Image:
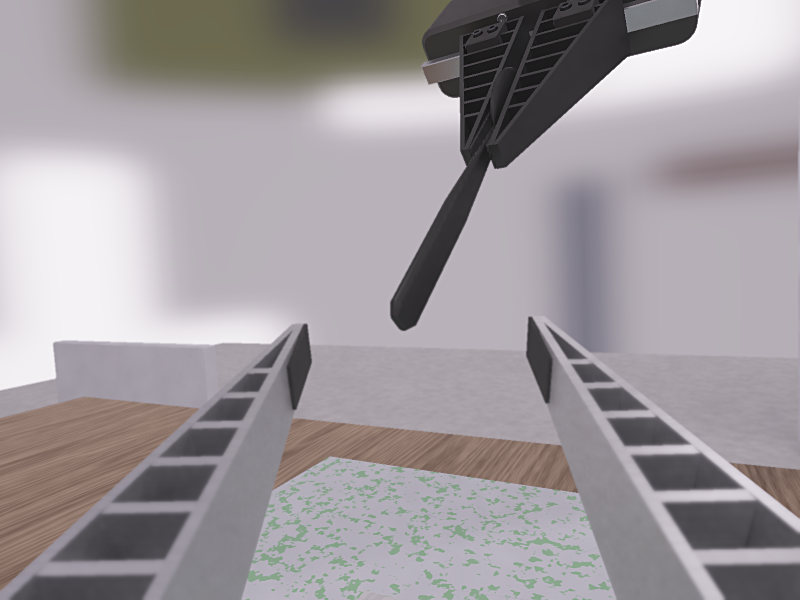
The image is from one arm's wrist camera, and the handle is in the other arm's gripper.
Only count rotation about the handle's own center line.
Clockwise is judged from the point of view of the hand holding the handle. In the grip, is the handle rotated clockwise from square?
Yes
